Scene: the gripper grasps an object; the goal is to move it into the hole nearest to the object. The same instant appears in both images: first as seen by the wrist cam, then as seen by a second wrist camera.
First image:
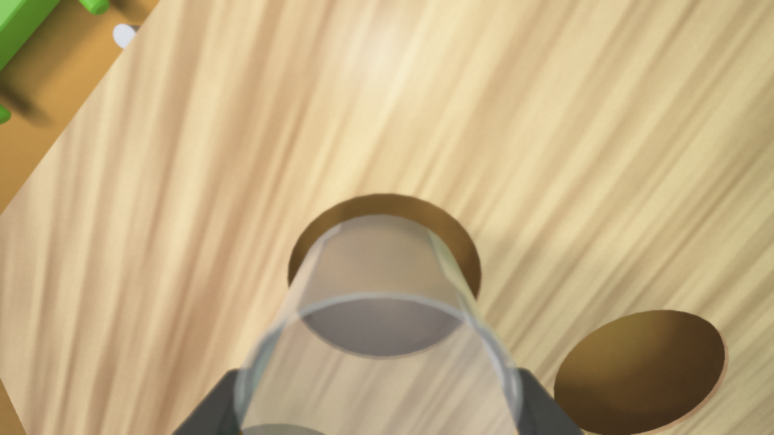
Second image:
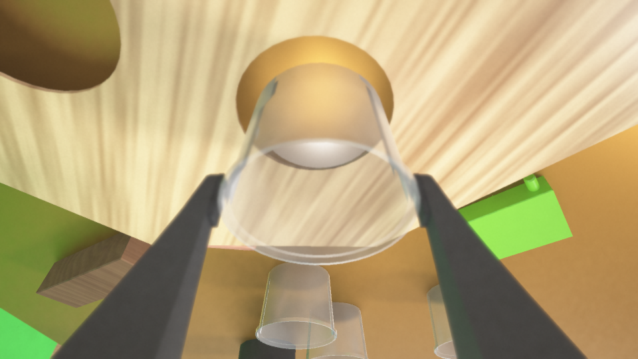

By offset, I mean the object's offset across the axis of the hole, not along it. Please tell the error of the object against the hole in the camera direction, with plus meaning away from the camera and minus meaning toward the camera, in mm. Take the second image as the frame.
+1 mm
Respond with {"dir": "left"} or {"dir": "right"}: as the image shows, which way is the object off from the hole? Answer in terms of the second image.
{"dir": "right"}
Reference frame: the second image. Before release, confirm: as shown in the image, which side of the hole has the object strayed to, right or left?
Right
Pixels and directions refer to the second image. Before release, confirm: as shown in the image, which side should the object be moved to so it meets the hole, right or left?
Left
